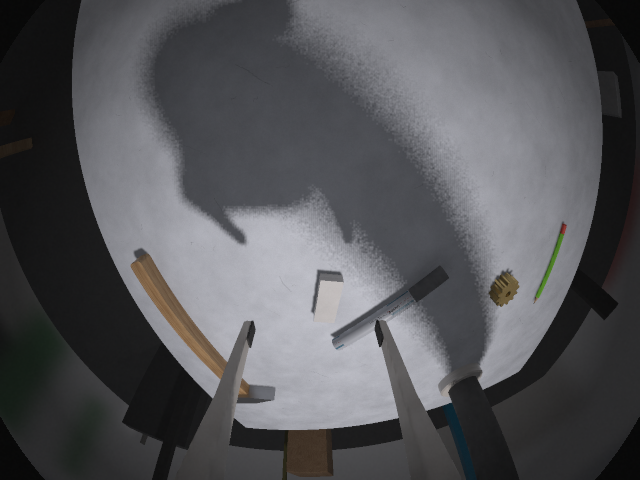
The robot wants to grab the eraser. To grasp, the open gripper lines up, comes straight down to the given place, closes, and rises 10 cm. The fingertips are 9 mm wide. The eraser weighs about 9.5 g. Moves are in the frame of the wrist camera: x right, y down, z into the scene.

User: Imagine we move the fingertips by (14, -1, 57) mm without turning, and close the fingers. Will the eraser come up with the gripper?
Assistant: No.

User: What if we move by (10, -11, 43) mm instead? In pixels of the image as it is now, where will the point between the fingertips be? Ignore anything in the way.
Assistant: (328, 294)

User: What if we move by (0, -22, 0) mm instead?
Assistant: (314, 292)
